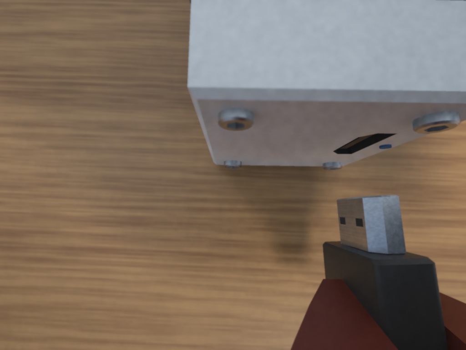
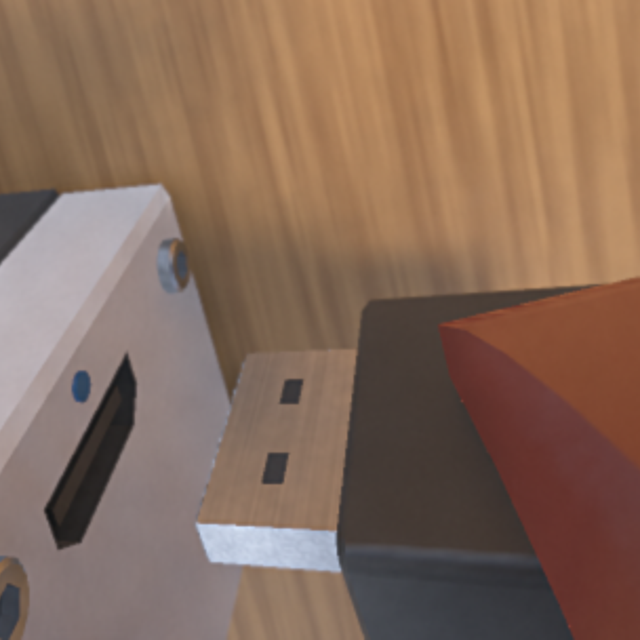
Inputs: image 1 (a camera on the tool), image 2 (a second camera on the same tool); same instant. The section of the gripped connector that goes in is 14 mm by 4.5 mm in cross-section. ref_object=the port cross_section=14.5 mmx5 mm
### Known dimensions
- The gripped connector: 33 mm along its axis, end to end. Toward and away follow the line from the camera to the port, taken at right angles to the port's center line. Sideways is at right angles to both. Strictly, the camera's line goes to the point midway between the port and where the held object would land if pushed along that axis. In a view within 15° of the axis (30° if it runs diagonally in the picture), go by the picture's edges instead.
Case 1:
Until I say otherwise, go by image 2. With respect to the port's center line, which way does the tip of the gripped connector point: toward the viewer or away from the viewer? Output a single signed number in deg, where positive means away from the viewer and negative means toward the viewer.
2

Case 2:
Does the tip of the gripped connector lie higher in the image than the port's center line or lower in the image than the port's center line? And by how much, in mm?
0.1 mm higher

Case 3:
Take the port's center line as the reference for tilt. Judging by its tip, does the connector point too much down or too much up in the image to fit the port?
down
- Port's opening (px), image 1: (357, 145)
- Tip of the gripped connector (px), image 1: (360, 197)
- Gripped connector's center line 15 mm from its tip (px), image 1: (369, 283)
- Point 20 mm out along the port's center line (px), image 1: (363, 254)
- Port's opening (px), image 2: (100, 450)
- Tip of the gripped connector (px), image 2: (231, 455)
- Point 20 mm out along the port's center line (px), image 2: (389, 466)
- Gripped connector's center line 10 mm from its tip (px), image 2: (384, 458)
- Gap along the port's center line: 9.9 mm
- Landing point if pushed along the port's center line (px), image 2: (100, 448)
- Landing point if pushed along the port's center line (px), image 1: (357, 145)

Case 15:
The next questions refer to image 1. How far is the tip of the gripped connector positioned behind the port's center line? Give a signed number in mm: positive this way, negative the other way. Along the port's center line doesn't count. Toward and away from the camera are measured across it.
0.1
